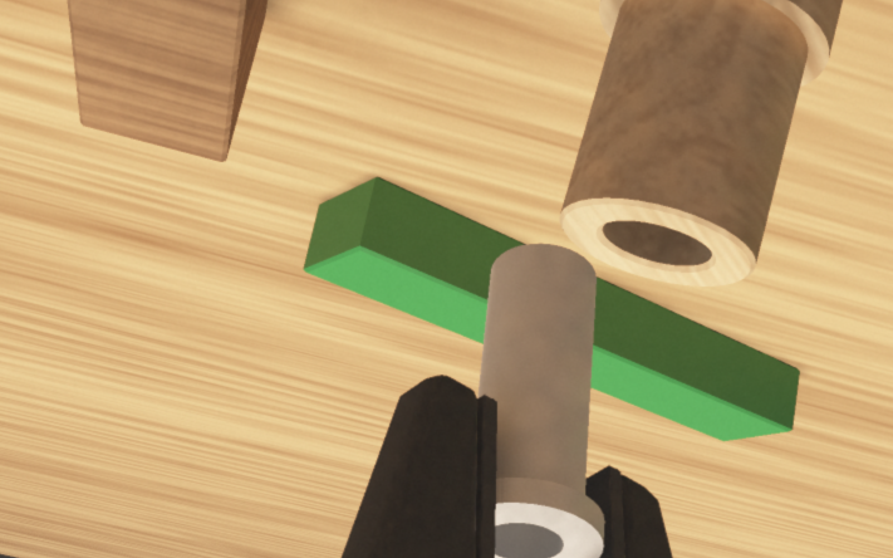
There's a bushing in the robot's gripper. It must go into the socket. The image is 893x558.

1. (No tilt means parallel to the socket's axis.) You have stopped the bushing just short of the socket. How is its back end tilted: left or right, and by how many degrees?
Right, 10°
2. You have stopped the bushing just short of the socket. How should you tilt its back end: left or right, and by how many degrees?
Left, 10°
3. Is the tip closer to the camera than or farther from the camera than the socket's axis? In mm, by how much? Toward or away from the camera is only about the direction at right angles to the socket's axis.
closer, 13.9 mm
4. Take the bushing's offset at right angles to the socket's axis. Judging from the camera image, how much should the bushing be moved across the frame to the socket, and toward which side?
8.6 mm toward the right
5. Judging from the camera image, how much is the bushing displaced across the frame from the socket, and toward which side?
8.6 mm toward the left
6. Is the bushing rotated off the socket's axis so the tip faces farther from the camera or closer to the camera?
farther
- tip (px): (543, 276)
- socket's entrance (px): (655, 247)
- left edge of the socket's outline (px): (601, 232)
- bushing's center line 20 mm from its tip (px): (526, 491)
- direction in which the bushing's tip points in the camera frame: [0.07, -0.81, 0.58]
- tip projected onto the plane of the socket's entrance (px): (576, 164)
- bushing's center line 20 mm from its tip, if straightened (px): (475, 512)
